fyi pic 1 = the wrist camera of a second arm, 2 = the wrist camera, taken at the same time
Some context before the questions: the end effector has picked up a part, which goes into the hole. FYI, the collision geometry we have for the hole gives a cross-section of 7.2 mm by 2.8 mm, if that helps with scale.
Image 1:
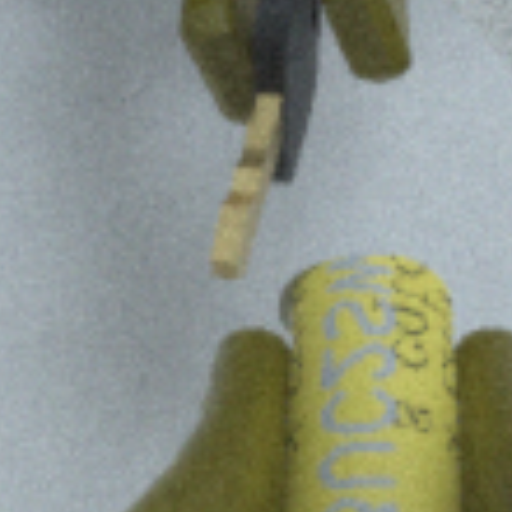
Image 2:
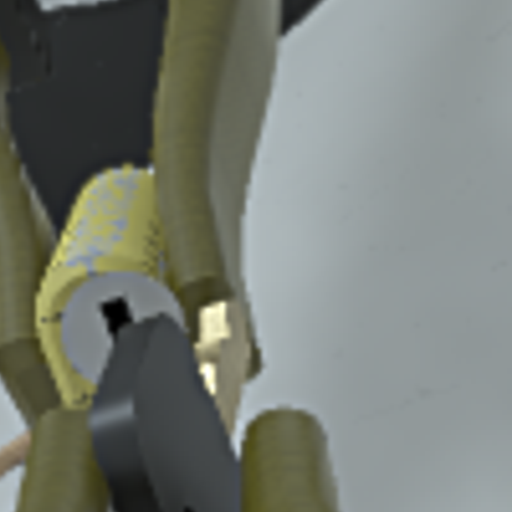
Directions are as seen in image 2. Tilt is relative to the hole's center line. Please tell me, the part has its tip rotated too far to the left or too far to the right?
Too far to the right.
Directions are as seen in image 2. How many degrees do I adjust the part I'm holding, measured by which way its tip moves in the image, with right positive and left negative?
-4°
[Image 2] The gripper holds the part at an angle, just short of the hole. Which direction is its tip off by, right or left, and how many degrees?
Right, 4 degrees
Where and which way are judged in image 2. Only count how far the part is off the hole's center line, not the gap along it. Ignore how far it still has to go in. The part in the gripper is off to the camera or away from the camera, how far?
To the camera, 4.9 mm.
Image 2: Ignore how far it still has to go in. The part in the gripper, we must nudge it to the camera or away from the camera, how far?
Away from the camera, 4.9 mm.
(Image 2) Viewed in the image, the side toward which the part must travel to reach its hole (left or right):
Left
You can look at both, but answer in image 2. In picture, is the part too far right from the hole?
Yes
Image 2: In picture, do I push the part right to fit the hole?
No
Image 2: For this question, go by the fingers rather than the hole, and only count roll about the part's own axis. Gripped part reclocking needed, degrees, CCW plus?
-22°
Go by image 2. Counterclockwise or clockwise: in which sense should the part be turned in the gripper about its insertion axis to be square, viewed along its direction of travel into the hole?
Clockwise
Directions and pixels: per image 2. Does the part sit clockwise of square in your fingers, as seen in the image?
No
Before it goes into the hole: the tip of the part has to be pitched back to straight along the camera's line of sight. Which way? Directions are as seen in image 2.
Away from the lens
